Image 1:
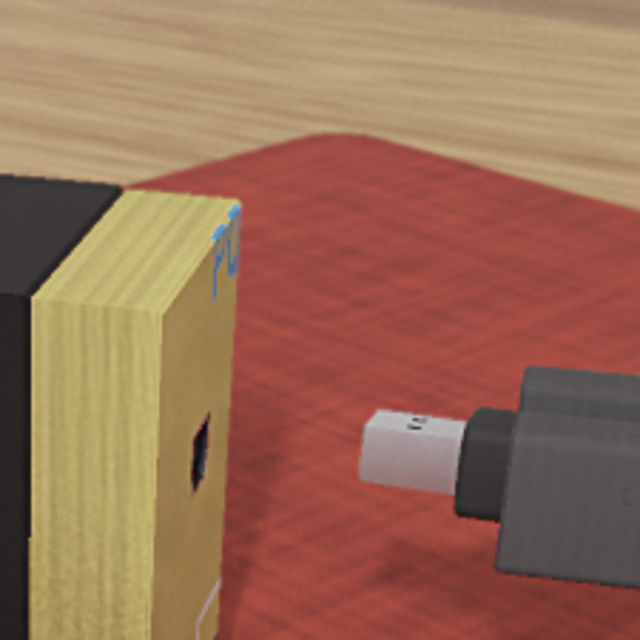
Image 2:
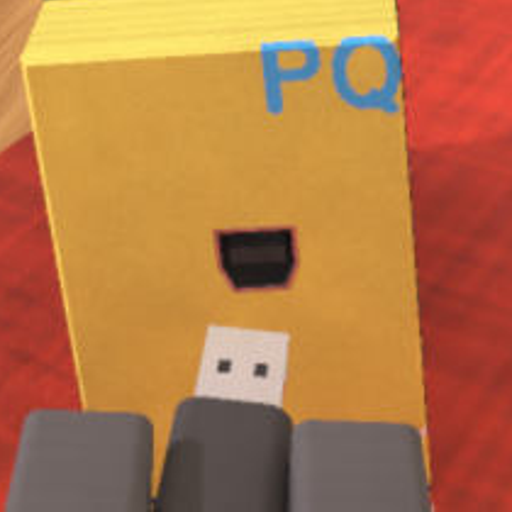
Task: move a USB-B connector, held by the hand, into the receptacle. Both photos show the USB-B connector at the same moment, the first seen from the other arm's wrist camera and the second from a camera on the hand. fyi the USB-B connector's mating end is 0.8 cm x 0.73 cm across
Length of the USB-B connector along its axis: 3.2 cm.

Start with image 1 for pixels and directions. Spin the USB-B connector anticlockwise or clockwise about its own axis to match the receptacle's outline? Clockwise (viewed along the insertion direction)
anticlockwise
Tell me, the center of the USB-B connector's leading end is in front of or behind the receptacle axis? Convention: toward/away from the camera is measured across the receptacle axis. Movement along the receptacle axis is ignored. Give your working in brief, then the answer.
Image 1: leading end at [367, 446], receptacle at [199, 455]
Image 2: leading end at [247, 357], receptacle at [257, 259]
Let g be the gap along the axis, d the offset away from image 1's camera, and s the offset downward in image 1
s ≈ -3.7 mm
In image 1 it looks 20.2 mm out along the axis: 0.98 g + 0.19 d = 20.2
In image 2 it looks -0.3 mm across the axis (right is positive): 0.97 d - 0.26 s = -0.3
Solving: g = 20.9 mm, d = -1.3 mm
So: in front
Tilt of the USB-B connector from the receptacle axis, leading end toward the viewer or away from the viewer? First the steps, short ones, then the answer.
If it were straight, the USB-B connector would be seen about 83° from end-on
It's seen about 80° from end-on
Its tail end leans 83 - 80 = 3° toward the viewer, so its leading end points away from the viewer
So: away
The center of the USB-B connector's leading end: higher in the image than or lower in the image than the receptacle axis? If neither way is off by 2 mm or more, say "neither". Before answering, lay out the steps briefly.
Leading end at [367, 446], receptacle at [199, 455]
Gap along the axis ≈ 20.9 mm
Pushed straight in, it lands at [201, 425]
Its miss has a component of 29.8 px toward the top of the picture
Scale that way ≈ 7.98 px/mm
Offset = 29.8 / 7.98 = 3.7 mm
So: higher
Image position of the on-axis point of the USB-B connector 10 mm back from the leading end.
[448, 458]
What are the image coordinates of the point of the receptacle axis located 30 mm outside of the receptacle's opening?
[438, 485]
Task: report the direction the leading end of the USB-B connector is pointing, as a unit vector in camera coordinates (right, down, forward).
[-0.93, -0.18, 0.32]
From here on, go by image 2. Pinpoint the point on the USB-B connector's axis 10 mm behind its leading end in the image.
[235, 432]
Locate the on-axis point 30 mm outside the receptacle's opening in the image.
[243, 457]
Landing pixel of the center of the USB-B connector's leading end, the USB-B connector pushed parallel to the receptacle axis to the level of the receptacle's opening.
[257, 230]
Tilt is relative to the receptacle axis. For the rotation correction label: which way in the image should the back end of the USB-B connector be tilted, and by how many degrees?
Right, 3°
